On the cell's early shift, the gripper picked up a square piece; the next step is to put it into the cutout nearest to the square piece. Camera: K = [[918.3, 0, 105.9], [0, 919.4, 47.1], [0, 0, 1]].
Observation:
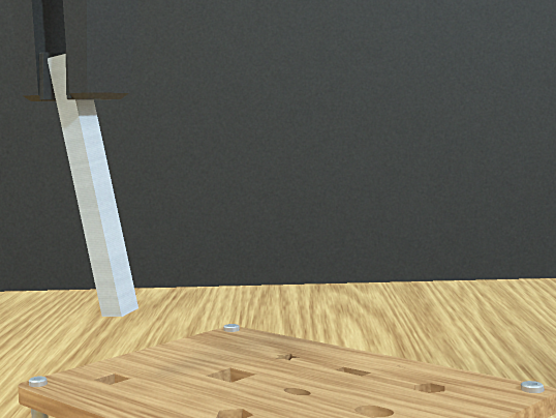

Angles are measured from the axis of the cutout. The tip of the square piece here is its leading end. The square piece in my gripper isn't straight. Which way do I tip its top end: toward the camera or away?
Away from the camera.
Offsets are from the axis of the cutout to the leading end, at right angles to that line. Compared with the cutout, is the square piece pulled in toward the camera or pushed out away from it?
Pulled in
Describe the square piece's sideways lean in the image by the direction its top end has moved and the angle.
Left, 8.8°
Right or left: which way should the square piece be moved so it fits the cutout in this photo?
left
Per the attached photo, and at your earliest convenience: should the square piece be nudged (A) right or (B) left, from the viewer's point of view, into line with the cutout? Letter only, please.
B
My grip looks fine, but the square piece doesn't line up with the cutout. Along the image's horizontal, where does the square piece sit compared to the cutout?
To the right of it.
